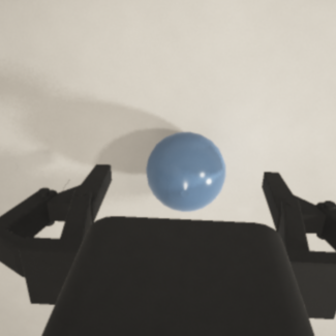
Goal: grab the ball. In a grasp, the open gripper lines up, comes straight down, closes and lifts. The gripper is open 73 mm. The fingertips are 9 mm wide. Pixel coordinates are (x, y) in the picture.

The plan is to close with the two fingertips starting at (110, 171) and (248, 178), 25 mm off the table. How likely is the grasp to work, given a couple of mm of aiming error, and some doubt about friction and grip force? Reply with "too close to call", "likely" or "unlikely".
likely
